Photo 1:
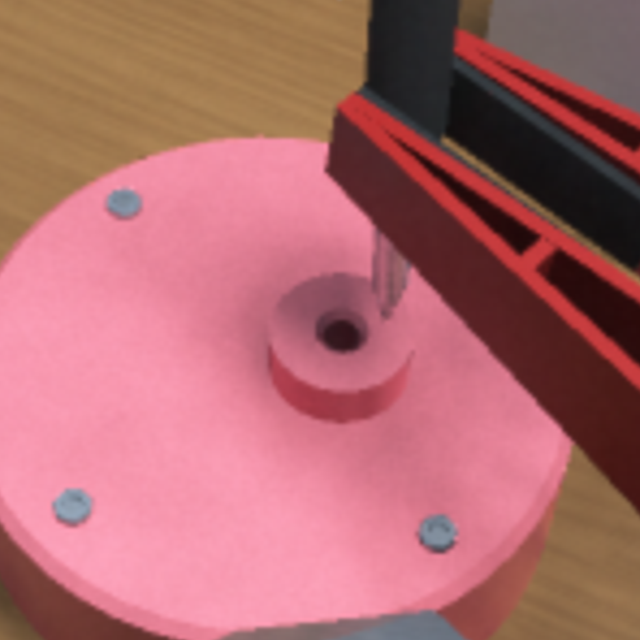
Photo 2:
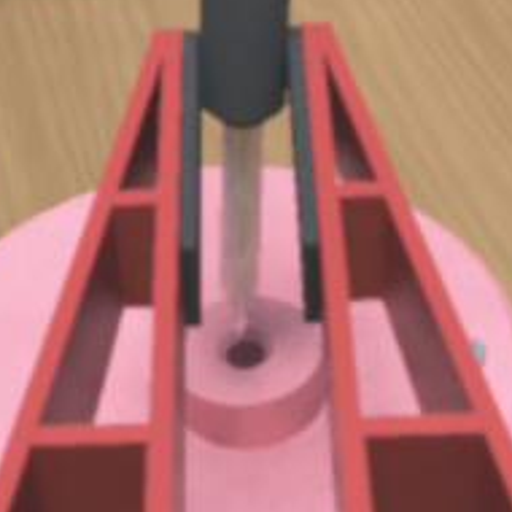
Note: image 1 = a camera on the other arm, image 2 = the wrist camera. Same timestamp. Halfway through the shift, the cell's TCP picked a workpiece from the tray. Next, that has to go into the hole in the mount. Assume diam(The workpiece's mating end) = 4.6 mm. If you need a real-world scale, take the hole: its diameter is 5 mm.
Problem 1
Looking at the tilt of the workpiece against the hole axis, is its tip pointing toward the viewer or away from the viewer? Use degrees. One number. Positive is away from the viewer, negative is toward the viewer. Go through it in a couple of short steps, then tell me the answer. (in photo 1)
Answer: If it were straight, the workpiece would be seen about 36° from end-on
It's seen about 44° from end-on
Its rear end leans 44 - 36 = 8° away from the viewer, so its tip points toward the viewer
Answer: -8
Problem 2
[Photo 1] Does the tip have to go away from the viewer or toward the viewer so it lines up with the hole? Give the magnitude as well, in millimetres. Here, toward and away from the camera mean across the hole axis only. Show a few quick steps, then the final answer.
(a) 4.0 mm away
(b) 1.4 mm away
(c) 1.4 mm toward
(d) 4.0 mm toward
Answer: Photo 1: tip at (386, 320), hole at (342, 330)
Photo 2: tip at (238, 333), hole at (245, 348)
Let g be the gap along the axis, d the offset away from photo 1's camera, and s the offset to the right in photo 1
s ≈ 5.4 mm
In photo 1 it looks 1.8 mm out along the axis: 0.58 g + 0.81 d - 0.02 s = 1.8
In photo 2 it looks -0.5 mm across the axis (right is positive): 0.85 d + 0.53 s = -0.5
Solving: g = 8.8 mm, d = -4.0 mm
Answer: a
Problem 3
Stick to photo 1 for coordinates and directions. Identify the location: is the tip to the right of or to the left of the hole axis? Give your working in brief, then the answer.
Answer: Tip at (386, 320), hole at (342, 330)
Gap along the axis ≈ 8.8 mm
Pushed straight in, it lands at (381, 359)
Its miss has a component of 41.9 px to the right
Scale that way ≈ 7.7 px/mm
Offset = 41.9 / 7.7 = 5.4 mm
Answer: Right
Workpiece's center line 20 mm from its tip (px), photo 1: (396, 201)
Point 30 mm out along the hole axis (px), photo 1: (353, 182)
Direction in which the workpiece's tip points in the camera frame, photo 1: [-0.07, 0.69, 0.72]
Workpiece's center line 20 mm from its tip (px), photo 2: (241, 189)
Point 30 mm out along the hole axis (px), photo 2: (220, 154)
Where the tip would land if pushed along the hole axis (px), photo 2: (245, 388)
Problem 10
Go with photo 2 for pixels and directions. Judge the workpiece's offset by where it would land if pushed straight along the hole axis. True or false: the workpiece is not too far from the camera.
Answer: True
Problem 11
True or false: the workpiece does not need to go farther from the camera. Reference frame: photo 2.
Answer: False
